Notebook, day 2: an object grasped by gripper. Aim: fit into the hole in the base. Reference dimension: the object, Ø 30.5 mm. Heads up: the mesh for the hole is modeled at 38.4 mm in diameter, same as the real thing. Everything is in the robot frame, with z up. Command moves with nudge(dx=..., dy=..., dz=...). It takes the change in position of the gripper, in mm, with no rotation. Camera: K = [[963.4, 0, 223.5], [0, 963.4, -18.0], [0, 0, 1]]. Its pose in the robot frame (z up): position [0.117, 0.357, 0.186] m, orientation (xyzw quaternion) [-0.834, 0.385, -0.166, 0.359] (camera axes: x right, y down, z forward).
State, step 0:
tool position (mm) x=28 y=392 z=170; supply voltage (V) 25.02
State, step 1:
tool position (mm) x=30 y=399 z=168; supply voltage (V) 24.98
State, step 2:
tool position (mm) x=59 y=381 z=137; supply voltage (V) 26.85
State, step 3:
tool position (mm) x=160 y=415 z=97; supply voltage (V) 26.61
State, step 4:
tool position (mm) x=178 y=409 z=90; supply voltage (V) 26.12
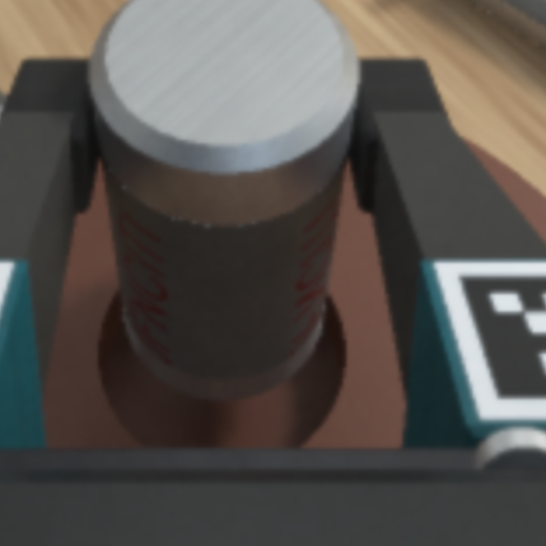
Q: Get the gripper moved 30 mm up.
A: nudge(dx=0, dy=0, dz=30)
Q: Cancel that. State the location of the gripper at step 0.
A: x=28 y=392 z=170
